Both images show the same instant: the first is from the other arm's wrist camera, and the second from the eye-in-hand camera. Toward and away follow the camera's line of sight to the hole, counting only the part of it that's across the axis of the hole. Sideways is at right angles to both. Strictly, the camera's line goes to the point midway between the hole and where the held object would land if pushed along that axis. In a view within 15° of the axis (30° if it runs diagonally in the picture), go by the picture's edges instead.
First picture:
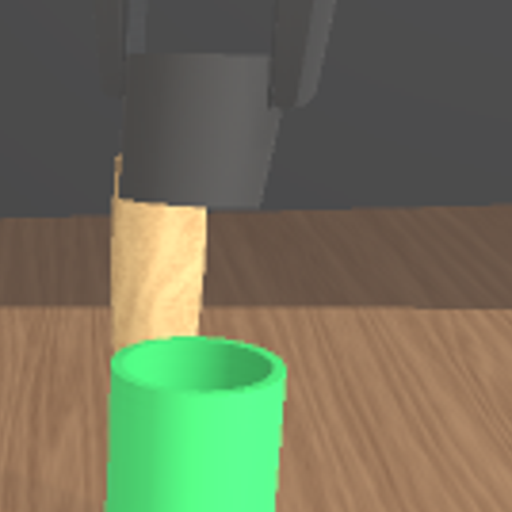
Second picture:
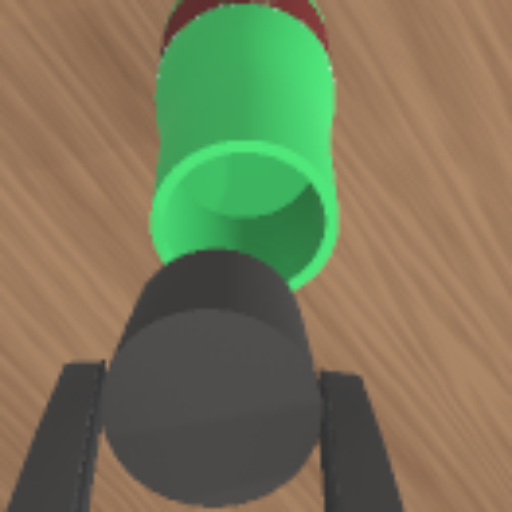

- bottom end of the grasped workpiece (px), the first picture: (187, 201)
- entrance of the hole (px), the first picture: (196, 364)
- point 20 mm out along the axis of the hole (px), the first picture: (201, 272)
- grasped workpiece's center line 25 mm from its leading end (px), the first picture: (204, 74)
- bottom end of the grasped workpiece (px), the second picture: (217, 327)
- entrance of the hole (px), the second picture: (244, 224)
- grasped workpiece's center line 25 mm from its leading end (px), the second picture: (211, 400)
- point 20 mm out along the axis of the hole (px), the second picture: (244, 284)
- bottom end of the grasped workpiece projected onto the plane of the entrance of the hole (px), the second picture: (220, 220)
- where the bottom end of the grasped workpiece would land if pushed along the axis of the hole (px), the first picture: (179, 358)
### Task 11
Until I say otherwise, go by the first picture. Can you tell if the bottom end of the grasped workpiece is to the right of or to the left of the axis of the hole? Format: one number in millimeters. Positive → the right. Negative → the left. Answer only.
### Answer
-3.3
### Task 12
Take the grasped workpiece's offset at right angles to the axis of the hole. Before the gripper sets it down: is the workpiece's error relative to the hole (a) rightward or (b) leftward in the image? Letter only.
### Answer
b
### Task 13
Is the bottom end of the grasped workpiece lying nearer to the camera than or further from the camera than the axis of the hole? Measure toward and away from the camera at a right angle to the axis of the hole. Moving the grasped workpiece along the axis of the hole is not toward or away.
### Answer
further
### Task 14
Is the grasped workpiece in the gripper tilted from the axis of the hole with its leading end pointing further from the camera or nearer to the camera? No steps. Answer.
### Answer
nearer
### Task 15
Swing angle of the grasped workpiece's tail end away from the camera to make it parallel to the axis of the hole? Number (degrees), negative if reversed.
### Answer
-10
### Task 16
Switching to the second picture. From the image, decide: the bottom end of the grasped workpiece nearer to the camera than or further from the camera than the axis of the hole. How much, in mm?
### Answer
nearer, 0.9 mm
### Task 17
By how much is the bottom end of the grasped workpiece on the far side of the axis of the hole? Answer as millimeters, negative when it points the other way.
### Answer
-0.9
